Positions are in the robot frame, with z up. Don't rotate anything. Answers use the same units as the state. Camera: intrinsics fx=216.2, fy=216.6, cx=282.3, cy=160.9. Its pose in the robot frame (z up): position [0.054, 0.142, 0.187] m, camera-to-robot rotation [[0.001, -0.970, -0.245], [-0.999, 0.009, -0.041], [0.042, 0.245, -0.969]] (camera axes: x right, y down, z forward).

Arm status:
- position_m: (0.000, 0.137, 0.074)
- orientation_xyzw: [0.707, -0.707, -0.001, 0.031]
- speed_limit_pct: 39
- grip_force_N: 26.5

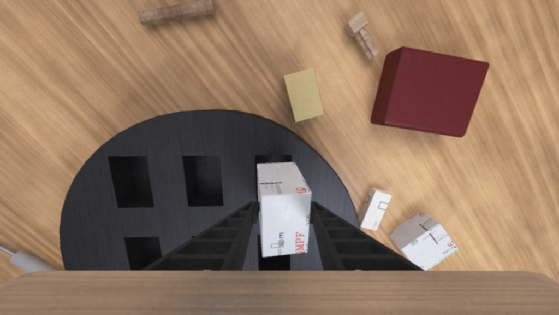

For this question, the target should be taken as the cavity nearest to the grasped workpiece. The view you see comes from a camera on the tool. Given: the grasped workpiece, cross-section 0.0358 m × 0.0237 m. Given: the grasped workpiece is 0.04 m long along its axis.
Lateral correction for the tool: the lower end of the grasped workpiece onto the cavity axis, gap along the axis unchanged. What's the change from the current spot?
(0.000, 0.002, 0.000)
